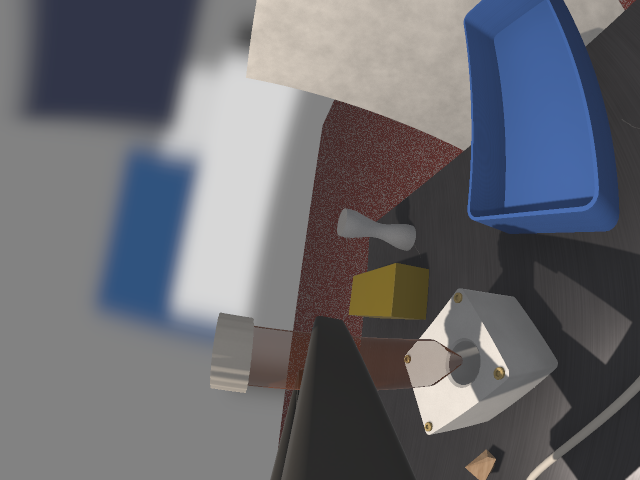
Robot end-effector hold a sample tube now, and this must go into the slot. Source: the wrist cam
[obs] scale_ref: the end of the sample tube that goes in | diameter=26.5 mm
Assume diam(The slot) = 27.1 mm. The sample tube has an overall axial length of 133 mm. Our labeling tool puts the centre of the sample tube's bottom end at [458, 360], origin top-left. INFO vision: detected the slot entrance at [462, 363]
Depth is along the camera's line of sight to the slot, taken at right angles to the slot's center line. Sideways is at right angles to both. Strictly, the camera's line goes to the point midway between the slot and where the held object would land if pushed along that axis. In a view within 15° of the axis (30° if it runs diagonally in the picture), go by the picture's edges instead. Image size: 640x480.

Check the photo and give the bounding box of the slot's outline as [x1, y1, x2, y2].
[447, 340, 478, 385]
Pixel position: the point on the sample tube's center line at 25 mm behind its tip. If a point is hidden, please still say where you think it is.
[427, 362]
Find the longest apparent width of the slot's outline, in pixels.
45 px
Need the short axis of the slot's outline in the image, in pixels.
31 px
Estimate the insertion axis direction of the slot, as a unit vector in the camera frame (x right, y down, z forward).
[0.96, 0.20, 0.21]
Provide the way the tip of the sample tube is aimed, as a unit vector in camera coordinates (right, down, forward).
[0.95, 0.18, 0.25]
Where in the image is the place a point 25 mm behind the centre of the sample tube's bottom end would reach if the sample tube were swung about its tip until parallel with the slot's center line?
[427, 361]
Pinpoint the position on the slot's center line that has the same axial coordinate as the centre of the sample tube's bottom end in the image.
[460, 363]
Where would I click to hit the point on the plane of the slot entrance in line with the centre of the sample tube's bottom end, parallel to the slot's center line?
[460, 360]
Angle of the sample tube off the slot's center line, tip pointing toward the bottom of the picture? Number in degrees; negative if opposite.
-1.5
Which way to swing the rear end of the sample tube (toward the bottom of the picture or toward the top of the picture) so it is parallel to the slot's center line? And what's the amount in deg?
Up, 1.5 deg
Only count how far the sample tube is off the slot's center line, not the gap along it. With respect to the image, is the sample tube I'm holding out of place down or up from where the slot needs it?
up
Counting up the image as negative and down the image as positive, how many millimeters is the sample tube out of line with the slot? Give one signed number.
-1.5 mm
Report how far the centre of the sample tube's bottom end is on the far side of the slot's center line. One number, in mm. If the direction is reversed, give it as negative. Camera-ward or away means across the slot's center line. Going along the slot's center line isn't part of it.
+1.5
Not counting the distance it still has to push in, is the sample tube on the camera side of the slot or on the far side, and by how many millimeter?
On the far side, 1.5 mm.
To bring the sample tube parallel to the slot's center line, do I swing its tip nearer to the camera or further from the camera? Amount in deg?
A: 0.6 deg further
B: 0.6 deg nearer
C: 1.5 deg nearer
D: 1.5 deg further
C
